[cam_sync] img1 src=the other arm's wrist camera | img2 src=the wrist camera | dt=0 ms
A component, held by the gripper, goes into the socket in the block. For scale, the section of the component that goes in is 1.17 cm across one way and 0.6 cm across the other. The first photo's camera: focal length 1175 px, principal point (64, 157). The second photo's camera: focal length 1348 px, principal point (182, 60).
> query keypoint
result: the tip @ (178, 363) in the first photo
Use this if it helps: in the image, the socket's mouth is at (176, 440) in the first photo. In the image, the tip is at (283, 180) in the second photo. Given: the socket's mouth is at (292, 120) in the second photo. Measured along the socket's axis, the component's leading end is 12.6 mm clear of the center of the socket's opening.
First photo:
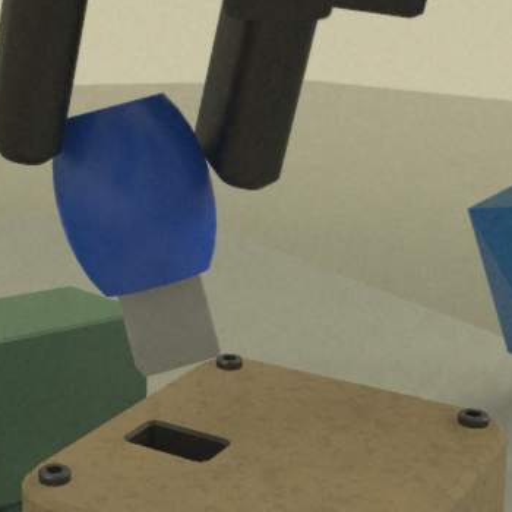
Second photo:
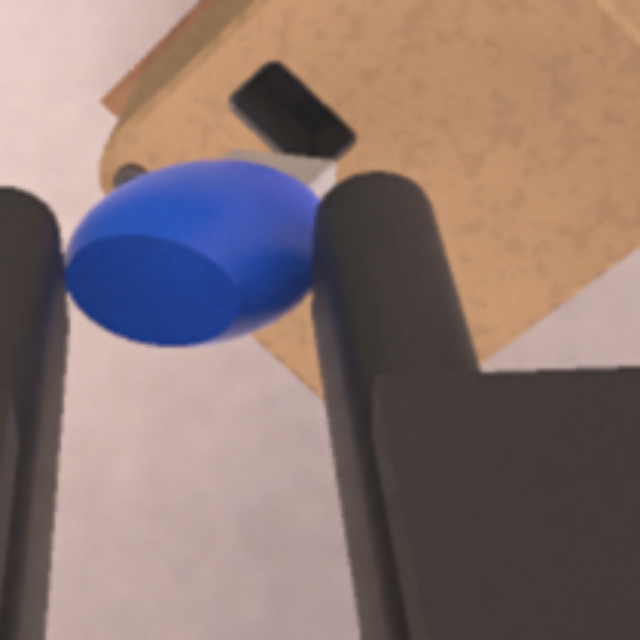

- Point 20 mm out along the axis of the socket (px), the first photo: (175, 310)
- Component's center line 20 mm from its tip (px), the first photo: (143, 228)
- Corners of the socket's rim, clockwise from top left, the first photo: (124, 438), (152, 420), (229, 441), (203, 461)
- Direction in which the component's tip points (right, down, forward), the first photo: [0.26, 0.97, 0.03]
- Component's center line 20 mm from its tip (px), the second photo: (222, 231)
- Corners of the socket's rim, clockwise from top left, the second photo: (228, 103), (274, 60), (356, 138), (309, 179)
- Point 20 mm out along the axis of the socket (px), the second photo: (276, 199)
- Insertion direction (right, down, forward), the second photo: [0.16, -0.36, 0.92]
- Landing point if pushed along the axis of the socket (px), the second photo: (292, 133)
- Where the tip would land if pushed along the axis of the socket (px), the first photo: (179, 444)
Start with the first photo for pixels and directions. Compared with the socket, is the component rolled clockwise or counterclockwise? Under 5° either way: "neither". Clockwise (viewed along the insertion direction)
Counterclockwise
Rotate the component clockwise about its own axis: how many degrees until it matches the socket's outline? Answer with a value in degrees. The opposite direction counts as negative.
+44
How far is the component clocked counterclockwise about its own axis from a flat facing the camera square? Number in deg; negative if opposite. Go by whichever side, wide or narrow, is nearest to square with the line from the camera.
+8
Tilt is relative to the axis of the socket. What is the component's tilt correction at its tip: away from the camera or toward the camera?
The tip needs 9° away from the camera.
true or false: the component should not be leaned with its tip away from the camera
false
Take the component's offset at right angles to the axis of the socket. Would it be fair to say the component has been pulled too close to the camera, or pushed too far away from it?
pulled
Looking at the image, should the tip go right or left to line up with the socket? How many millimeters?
0.4 mm left
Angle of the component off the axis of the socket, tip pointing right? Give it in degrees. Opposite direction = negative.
+14
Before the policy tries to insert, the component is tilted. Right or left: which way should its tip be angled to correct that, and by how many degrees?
Left, 14 degrees
